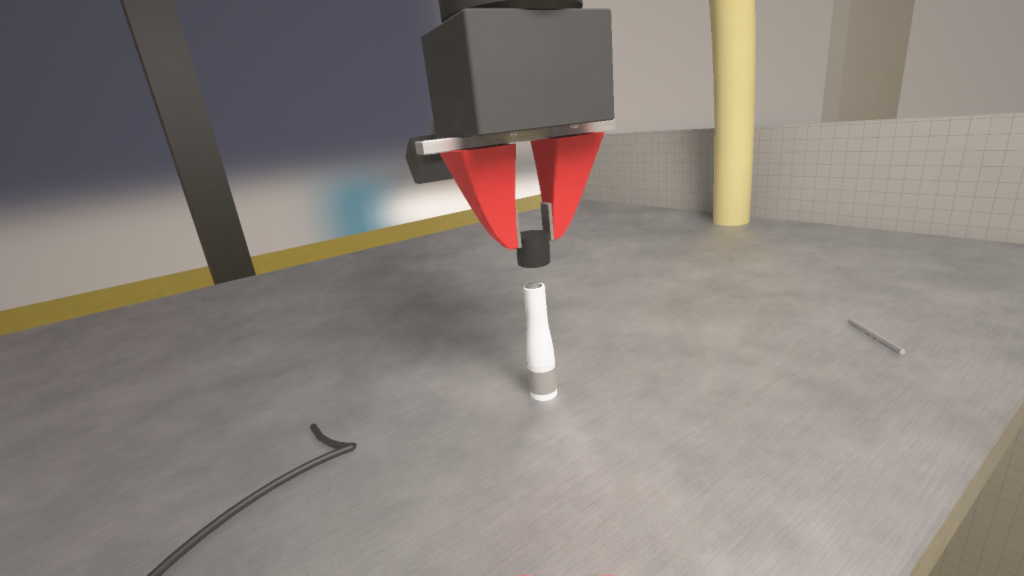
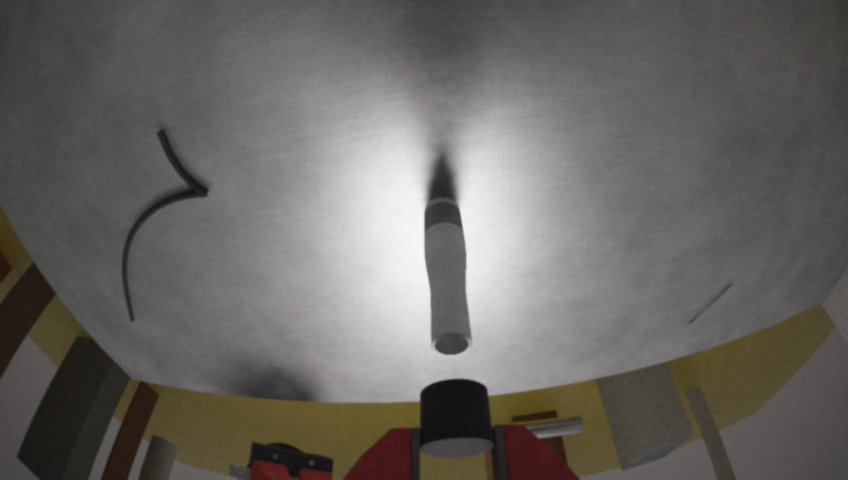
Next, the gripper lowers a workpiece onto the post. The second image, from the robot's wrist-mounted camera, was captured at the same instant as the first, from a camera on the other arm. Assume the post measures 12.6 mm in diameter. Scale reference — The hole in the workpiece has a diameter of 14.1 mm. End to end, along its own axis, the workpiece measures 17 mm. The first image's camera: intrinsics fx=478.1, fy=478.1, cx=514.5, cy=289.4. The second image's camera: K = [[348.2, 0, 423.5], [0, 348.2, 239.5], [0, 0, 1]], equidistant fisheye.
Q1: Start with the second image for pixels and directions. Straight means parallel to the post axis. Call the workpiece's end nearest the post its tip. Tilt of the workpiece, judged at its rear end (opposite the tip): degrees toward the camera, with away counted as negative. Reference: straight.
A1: -2.3°
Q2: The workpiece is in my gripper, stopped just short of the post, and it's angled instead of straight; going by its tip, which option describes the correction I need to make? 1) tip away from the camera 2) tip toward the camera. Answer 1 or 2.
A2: 1
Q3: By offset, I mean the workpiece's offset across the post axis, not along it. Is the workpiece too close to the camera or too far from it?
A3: Too far
